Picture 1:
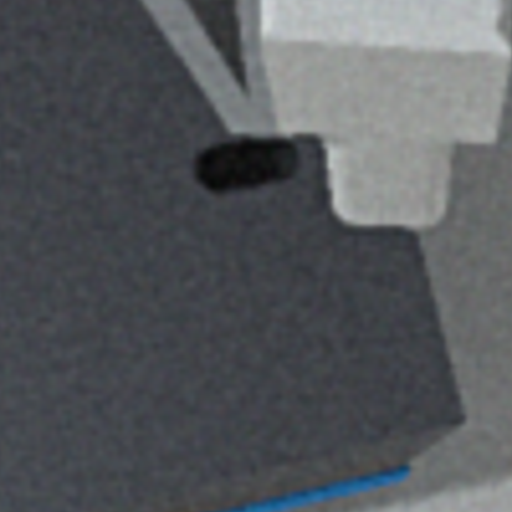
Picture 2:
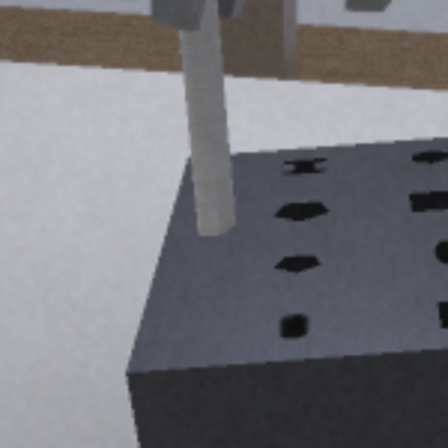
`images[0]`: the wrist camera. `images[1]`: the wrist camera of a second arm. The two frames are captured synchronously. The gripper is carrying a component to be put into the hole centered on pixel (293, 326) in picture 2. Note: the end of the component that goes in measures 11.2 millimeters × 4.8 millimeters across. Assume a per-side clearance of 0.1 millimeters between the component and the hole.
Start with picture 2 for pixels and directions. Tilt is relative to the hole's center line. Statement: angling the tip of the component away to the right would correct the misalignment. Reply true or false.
true
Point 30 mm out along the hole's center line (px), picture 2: (277,185)
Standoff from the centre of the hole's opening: 25.5 mm
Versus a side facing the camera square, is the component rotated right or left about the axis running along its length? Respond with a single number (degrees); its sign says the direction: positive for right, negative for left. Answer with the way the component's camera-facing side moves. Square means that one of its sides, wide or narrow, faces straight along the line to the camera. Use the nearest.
-22
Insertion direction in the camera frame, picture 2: [0.07, 0.86, 0.50]
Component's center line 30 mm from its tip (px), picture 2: (202,67)
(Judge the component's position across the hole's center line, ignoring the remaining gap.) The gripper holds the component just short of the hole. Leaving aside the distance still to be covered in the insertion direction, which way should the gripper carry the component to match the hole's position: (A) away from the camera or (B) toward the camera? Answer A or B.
A
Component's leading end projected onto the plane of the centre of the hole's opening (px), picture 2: (234,350)
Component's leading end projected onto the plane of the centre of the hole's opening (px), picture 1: (360,250)
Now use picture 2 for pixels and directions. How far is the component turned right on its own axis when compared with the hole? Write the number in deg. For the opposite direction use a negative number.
-16
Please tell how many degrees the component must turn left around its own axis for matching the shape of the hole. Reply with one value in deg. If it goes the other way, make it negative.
-16
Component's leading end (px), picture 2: (217,228)
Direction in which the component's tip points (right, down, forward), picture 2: [0.04, 0.92, 0.39]
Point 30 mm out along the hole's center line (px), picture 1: (268,89)
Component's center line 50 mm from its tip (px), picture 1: (389,58)
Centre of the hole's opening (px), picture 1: (248,161)
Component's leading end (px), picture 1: (389,201)
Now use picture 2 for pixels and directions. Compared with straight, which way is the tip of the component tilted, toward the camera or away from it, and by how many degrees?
Toward the camera, 7°
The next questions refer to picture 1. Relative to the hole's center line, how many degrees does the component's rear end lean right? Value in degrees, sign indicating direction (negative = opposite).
-7
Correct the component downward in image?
No
